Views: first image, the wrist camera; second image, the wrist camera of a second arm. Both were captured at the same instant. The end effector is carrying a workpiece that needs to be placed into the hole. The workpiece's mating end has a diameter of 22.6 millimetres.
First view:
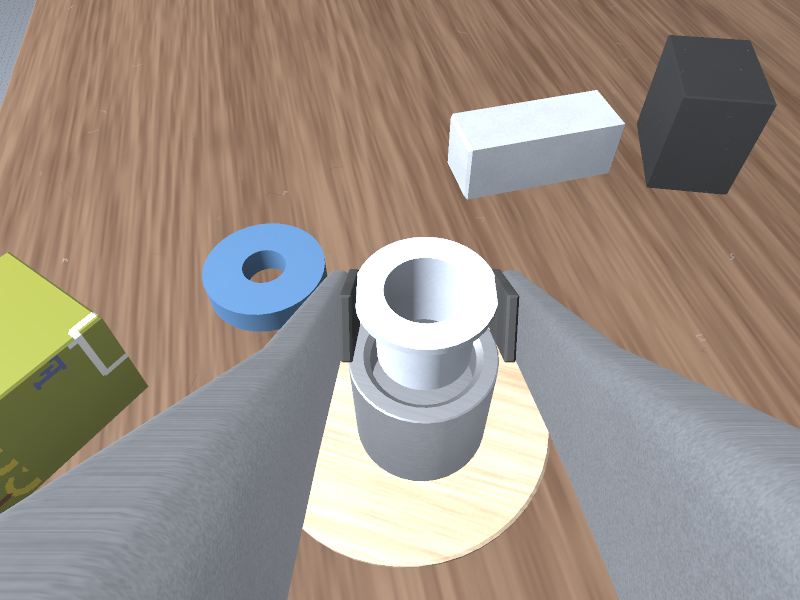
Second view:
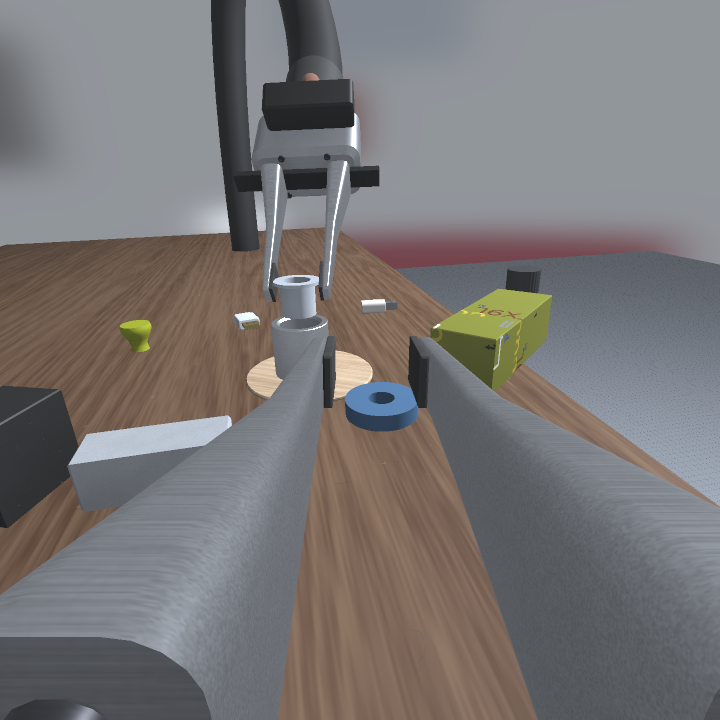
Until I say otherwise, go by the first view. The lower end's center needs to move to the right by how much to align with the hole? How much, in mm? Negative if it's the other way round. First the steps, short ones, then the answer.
Lower end at (424,348), hole at (423,353)
Gap along the axis ≈ 4.8 mm
Pushed straight in, it lands at (423,359)
Its miss has a component of 0.5 px to the right
Scale that way ≈ 4.05 px/mm
Offset = 0.5 / 4.05 = 0.1 mm
Answer: -0.1
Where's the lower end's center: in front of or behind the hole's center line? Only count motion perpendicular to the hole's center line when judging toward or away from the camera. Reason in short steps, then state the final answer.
The first view: lower end at (424,348), hole at (423,353)
The second view: lower end at (299,313), hole at (299,321)
Let g be the gap along the axis, d the offset away from the first view's camera, and s the offset to the right in the first view
s ≈ 0.1 mm
In the first view it looks 1.2 mm out along the axis: 0.55 g + 0.84 d = 1.2
In the second view it looks 5.1 mm out along the axis: 0.95 g - 0.29 d + 0.07 s = 5.1
Solving: g = 4.8 mm, d = -1.7 mm
Answer: in front
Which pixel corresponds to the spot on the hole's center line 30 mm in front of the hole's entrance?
(426,274)
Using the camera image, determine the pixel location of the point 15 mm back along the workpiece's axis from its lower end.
(425,311)
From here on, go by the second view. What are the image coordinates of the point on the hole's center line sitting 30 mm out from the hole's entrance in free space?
(295,276)
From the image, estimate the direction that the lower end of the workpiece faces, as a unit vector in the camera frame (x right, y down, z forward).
[0.02, 0.92, 0.39]
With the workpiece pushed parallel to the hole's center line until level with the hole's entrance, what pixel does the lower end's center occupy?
(299,320)
